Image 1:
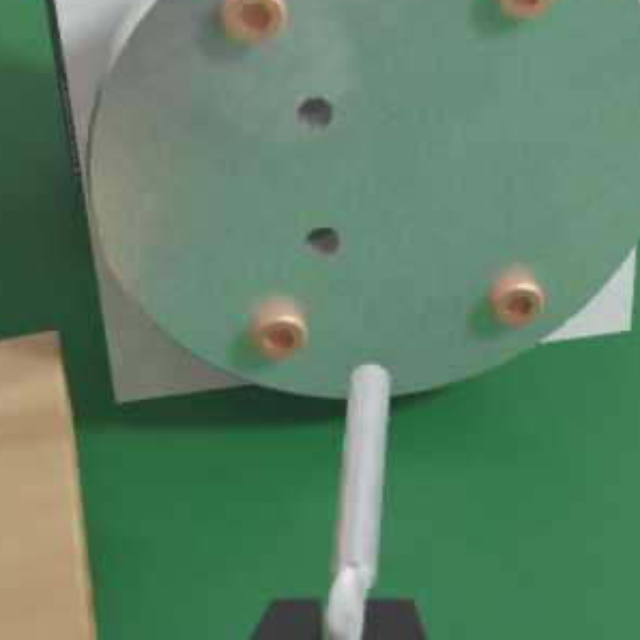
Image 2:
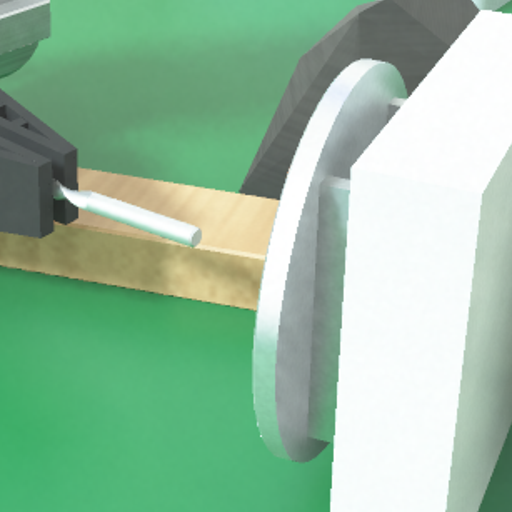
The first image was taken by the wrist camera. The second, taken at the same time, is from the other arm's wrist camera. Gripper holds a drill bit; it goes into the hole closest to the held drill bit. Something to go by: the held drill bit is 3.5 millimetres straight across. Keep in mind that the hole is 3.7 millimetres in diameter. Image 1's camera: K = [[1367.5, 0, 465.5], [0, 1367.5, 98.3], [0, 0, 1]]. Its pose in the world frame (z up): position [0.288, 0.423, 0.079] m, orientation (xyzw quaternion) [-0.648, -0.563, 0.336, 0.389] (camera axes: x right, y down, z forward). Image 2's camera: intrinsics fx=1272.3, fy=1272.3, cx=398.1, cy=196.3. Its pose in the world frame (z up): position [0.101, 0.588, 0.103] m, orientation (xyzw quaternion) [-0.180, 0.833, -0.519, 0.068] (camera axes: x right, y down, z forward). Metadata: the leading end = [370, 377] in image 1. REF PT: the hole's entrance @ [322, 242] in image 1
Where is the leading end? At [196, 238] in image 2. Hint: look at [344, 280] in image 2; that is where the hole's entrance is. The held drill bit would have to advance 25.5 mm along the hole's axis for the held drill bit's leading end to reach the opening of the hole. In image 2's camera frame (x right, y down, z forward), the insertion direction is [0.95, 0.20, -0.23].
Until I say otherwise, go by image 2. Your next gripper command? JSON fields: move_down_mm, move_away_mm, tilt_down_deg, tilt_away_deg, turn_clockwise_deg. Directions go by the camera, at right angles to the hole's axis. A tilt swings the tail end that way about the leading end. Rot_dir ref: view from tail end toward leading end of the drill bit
{"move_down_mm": 1.5, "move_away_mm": 2.1, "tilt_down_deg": 5, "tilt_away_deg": -12, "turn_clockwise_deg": 0}
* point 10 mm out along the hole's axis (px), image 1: [335, 297]
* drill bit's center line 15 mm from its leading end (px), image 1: [359, 504]
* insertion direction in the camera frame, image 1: [-0.22, -0.46, 0.86]
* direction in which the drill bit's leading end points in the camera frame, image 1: [0.00, -0.49, 0.87]
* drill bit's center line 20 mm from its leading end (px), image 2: [103, 205]
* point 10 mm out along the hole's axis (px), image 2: [286, 267]
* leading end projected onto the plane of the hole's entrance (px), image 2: [343, 270]
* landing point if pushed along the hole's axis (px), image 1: [331, 221]

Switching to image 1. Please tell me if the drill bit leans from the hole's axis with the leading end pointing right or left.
right

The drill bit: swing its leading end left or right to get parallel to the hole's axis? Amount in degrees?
13° left

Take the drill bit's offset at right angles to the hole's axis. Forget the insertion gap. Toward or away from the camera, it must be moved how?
Away from the camera

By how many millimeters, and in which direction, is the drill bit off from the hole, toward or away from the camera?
2.2 mm toward the camera
